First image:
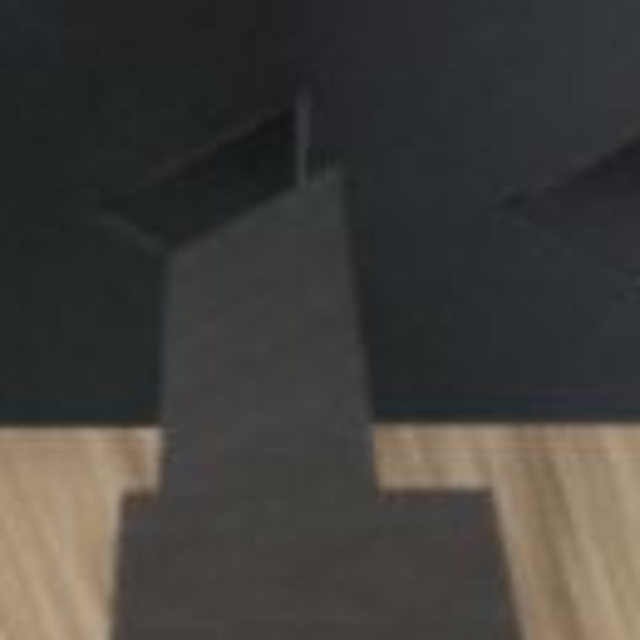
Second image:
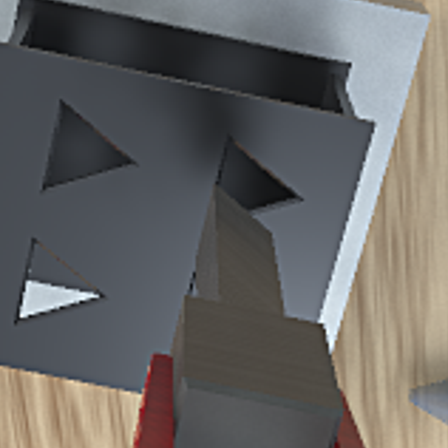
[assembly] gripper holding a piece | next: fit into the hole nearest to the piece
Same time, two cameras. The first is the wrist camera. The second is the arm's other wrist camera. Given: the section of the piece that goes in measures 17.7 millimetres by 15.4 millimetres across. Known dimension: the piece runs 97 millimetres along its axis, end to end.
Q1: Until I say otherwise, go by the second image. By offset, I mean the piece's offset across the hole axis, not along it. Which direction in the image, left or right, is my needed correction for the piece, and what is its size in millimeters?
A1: Right, 4.9 mm
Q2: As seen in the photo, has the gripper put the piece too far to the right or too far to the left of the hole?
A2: It has put it too far to the left.
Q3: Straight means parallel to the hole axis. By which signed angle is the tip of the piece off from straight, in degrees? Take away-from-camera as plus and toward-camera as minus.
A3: +4°
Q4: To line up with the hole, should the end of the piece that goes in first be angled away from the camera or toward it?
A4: toward
